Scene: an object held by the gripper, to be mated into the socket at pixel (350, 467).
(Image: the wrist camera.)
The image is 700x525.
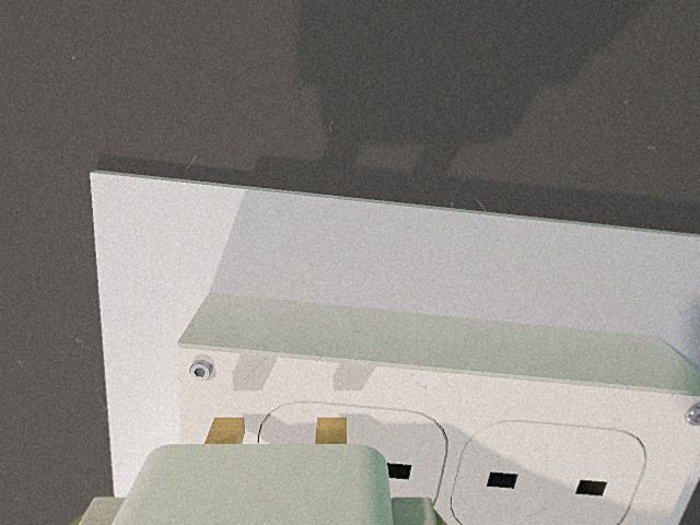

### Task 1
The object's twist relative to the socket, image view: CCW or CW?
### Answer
CCW
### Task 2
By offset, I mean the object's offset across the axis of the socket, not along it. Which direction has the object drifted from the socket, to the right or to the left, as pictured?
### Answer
It has drifted to the left.
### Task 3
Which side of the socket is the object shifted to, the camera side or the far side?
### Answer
The camera side, 15.6 mm.
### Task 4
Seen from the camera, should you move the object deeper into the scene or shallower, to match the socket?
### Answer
Deeper
